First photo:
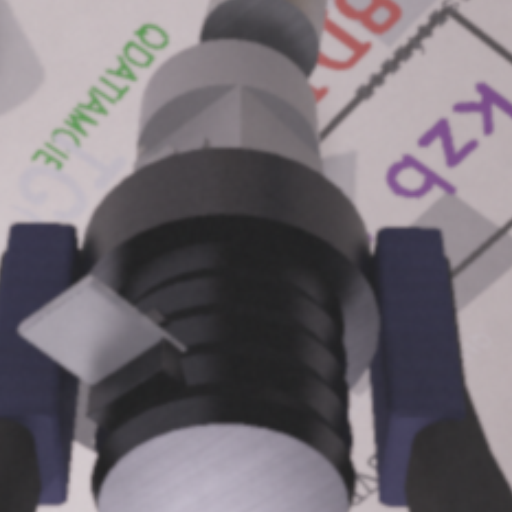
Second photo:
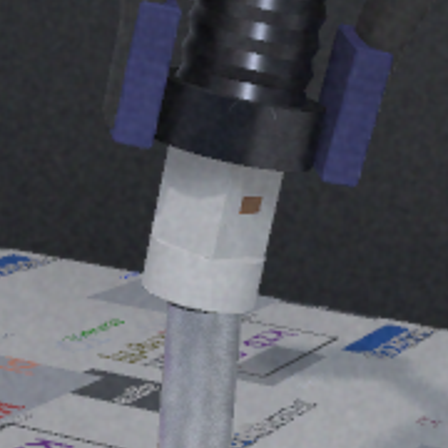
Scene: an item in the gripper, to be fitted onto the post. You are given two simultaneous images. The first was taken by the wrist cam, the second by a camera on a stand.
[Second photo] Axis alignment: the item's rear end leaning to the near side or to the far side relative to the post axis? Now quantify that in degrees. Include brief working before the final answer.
If it were straight, the item would be seen about 77° from end-on
It's seen about 76° from end-on
Its rear end leans 77 - 76 = 1° to the near side, so its leading end points to the far side
So: 1 degree to the near side
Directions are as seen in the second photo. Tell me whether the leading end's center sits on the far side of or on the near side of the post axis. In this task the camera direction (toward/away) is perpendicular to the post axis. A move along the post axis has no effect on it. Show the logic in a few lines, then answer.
The second photo: leading end at [197, 295], post at [205, 304]
The first photo: leading end at [229, 113], post at [259, 47]
Let g be the gap along the axis, d the offset away from the second photo's camera, and s the offset to the right in the second photo
s ≈ -1.5 mm
In the second photo it looks 1.5 mm out along the axis: 0.97 g + 0.22 d = 1.5
In the first photo it looks 8.6 mm out along the axis: 0.51 g - 0.86 d + 0.02 s = 8.6
Solving: g = 3.4 mm, d = -8.0 mm
So: near side
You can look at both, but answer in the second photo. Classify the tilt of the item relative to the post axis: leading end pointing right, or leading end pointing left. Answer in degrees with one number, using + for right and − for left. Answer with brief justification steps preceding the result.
Leading end at [197, 295]
50 mm back along its center line: [256, 20]
If it were straight, that would be at [219, 14]
The difference has a component of 36.9 px right
At about 5.72 px/mm, that's 36.9 / 5.72 = 6.5 mm
Its rear end leans asin(6.5 / 50) = 7° that way, so its leading end points left
So: -7
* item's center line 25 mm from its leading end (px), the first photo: [227, 247]
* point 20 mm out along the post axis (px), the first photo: [238, 138]
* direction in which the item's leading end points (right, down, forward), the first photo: [-0.03, -0.63, 0.78]
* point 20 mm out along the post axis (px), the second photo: [213, 199]
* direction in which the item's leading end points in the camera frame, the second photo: [-0.22, 0.90, 0.39]
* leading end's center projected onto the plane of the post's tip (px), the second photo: [196, 313]
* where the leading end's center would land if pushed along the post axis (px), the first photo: [232, 98]
